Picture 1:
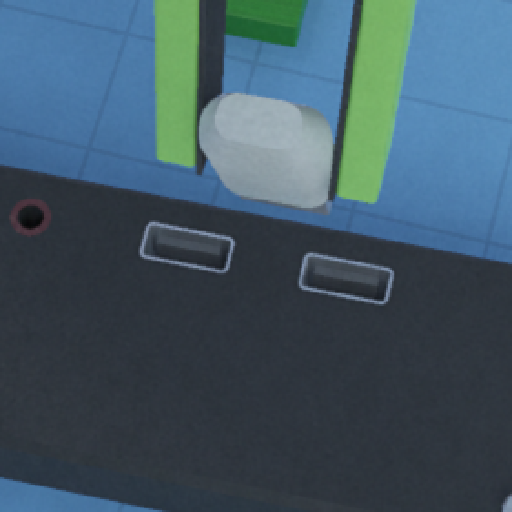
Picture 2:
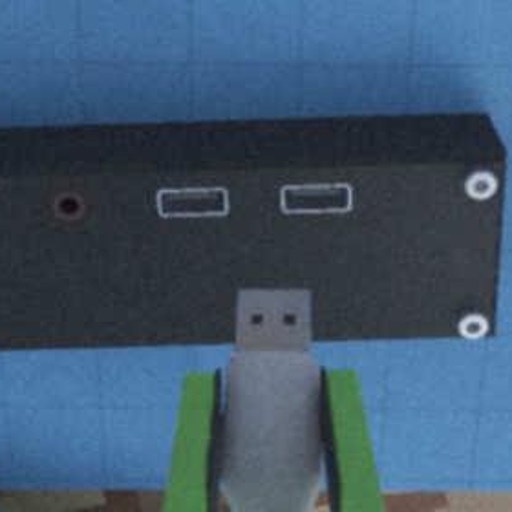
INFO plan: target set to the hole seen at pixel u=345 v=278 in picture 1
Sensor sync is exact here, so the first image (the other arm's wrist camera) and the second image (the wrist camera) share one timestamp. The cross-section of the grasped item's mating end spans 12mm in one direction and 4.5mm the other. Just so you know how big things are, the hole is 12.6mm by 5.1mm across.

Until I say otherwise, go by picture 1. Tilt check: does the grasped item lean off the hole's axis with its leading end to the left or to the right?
Right
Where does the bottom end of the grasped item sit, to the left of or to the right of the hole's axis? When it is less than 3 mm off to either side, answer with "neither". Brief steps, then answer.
Leading end at (288, 190), hole at (345, 278)
Gap along the axis ≈ 25.8 mm
Pushed straight in, it lands at (285, 278)
Its miss has a component of 60.6 px to the left
Scale that way ≈ 6.78 px/mm
Offset = 60.6 / 6.78 = 8.9 mm
Final answer: Left
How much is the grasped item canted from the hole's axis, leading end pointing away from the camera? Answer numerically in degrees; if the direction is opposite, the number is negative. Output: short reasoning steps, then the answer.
Leading end at (288, 190)
30 mm back along its center line: (263, 133)
If it were straight, that would be at (292, 54)
The difference has a component of 73.5 px nearer to the camera
At about 8.0 px/mm, that's 73.5 / 8.0 = 9.2 mm
Its back end leans asin(9.2 / 30) = 18° that way, so its leading end points further from the camera
Final answer: 18
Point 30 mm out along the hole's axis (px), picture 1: (358, 174)
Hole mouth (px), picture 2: (316, 198)
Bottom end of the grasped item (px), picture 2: (273, 296)
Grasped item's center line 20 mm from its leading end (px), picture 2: (272, 414)
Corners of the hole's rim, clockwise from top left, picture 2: (283, 188), (348, 186), (348, 208), (284, 210)
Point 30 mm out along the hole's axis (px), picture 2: (327, 302)
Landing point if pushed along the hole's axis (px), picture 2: (271, 208)
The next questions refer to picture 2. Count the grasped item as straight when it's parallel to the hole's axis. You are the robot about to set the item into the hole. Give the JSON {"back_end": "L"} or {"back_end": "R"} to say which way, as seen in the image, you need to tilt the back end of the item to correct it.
{"back_end": "R"}
